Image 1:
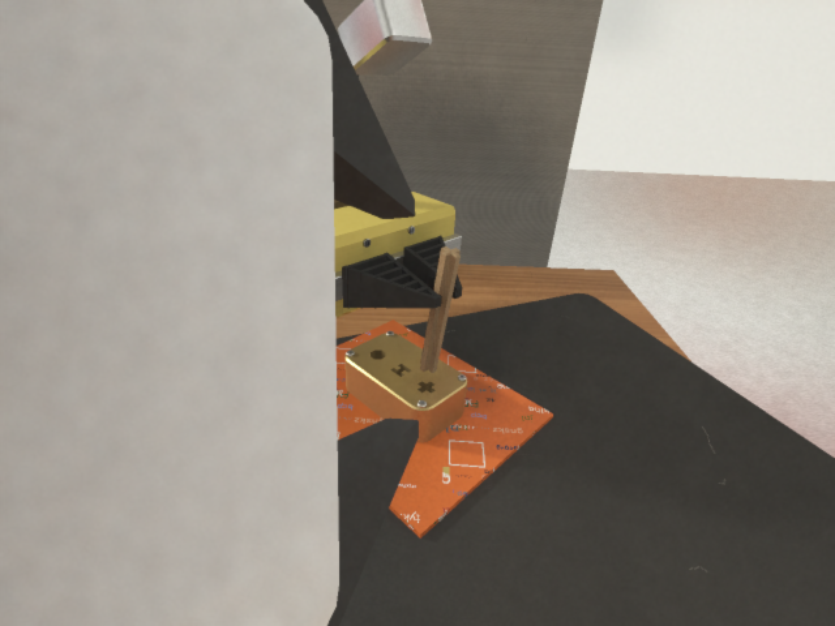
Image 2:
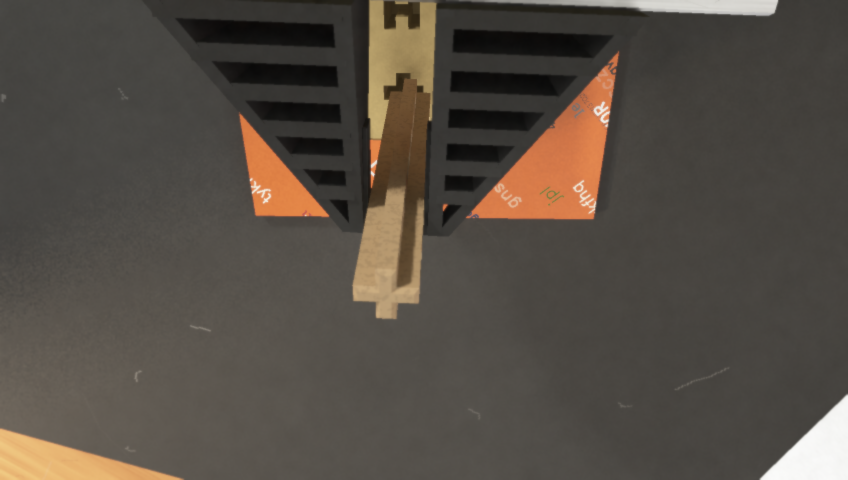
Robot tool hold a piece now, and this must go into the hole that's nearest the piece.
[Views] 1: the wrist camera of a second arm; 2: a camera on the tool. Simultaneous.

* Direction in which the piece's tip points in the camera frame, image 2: [0.03, -0.59, 0.80]
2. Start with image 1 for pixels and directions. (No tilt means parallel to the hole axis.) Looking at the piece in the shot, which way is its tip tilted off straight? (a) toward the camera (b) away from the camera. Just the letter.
b
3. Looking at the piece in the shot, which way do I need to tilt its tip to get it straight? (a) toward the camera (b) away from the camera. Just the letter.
a
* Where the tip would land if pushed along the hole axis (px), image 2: [412, 85]
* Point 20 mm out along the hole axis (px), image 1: [428, 361]
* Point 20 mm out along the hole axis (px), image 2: [398, 114]
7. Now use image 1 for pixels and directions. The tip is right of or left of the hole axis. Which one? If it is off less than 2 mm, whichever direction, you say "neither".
neither
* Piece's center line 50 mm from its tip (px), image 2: [398, 194]
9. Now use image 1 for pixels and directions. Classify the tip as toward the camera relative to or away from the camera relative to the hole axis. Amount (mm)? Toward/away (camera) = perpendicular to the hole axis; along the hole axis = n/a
Away, 3.6 mm
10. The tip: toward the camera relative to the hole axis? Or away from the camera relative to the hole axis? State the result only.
Away
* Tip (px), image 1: [428, 368]
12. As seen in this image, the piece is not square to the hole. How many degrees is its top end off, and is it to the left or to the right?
5 degrees, to the right
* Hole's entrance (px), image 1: [426, 387]
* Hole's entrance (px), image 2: [403, 92]
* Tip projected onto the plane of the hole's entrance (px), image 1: [426, 383]
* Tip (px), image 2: [410, 96]
